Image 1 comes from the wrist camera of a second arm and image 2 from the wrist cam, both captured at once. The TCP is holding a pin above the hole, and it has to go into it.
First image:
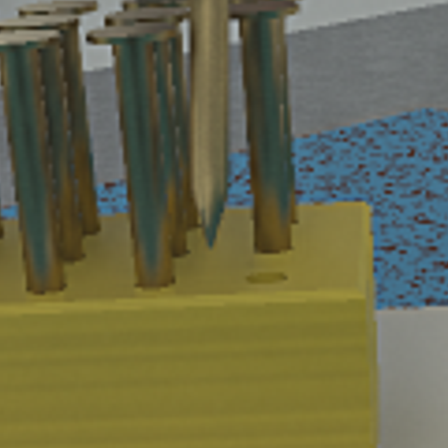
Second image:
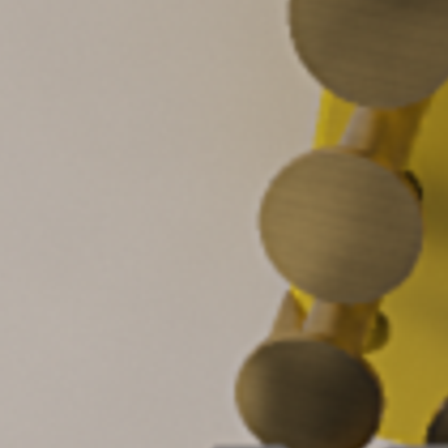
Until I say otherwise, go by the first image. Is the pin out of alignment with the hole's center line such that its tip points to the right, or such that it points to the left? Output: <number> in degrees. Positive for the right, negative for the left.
-4
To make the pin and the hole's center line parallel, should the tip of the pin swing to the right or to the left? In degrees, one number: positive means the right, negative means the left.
4
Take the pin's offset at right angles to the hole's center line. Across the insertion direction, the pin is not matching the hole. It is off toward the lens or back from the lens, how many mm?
Toward the lens, 6.3 mm.
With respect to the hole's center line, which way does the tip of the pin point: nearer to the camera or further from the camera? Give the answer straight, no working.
nearer
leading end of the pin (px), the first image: (210, 247)
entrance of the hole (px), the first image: (266, 277)
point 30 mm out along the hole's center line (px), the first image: (250, 52)
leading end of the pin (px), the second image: (289, 293)
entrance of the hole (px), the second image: (363, 329)
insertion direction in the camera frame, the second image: [0.30, -0.67, 0.68]
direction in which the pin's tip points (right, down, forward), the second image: [0.00, -0.75, 0.67]
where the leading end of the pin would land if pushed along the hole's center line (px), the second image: (304, 258)
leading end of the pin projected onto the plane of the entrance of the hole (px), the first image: (214, 294)
